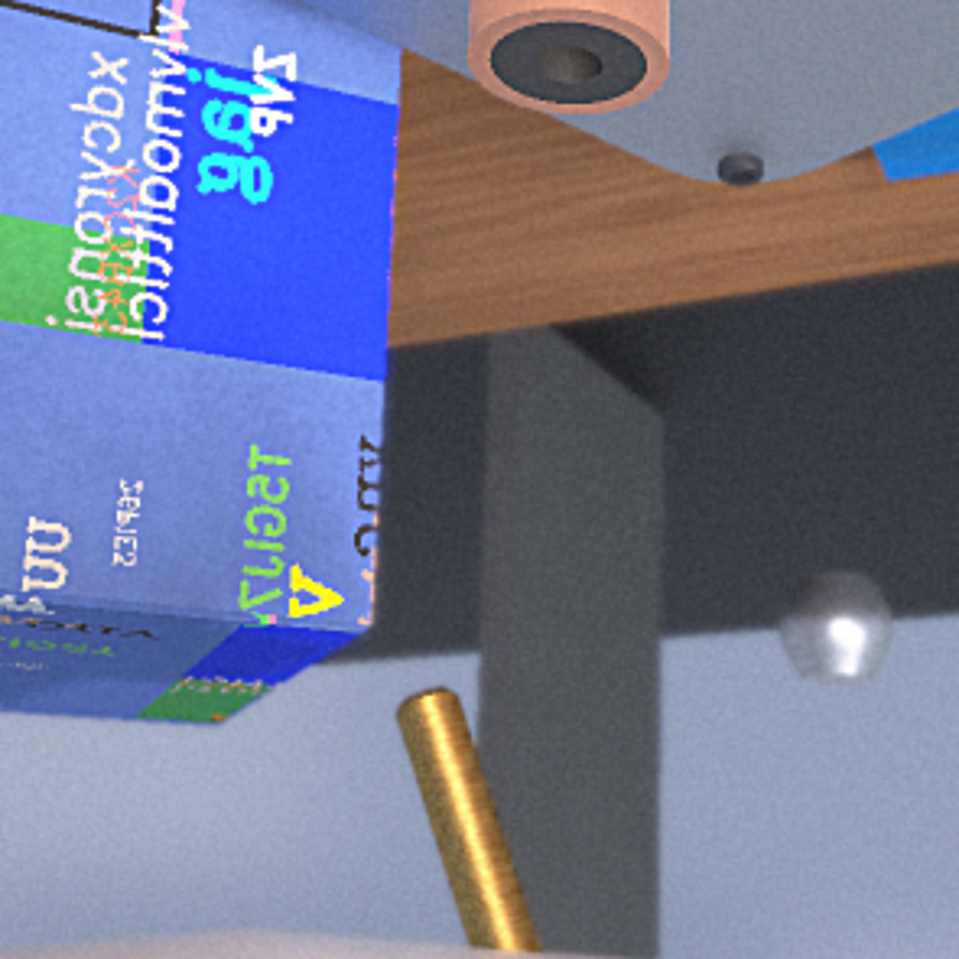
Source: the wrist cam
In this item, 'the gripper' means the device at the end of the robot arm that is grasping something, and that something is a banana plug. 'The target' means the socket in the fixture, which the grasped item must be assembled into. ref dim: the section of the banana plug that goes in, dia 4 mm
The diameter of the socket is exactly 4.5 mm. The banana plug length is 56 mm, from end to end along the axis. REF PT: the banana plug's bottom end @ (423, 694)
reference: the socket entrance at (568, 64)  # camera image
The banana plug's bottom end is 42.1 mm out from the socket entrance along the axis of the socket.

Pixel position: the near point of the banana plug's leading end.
(422, 689)
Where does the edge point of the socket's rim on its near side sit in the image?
(570, 46)
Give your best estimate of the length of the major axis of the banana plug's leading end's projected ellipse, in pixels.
47 px
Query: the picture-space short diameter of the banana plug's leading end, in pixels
10 px
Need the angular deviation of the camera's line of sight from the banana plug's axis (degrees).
77 degrees
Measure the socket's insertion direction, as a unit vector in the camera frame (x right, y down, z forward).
[0.00, -0.97, 0.25]
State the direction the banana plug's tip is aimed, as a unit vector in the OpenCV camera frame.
[-0.34, -0.91, 0.24]
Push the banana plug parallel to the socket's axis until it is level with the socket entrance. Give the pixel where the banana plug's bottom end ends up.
(449, 72)
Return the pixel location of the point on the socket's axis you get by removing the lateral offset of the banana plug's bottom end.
(554, 691)
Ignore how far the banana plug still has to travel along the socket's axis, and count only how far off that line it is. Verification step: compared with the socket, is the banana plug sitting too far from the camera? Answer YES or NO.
YES
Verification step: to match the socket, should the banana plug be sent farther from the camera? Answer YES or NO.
NO
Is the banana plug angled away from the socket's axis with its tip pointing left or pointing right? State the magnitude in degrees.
left, 20 degrees
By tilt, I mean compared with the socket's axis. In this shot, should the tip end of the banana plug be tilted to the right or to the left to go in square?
It should be tilted to the right.
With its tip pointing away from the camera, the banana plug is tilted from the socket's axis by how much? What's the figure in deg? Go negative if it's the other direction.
+3
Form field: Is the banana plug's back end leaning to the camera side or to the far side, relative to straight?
The back end leans 3° to the camera side.
